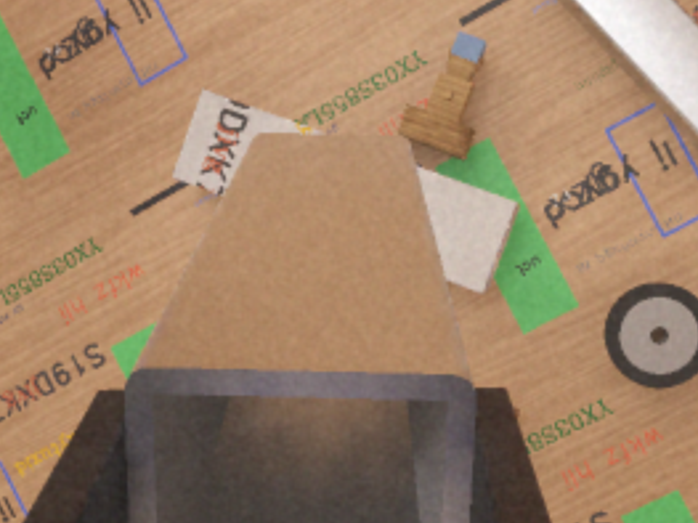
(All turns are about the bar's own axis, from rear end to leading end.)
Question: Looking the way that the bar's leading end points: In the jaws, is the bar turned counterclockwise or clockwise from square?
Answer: clockwise

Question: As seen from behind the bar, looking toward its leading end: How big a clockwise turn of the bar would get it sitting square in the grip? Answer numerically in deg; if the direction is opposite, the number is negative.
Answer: -2
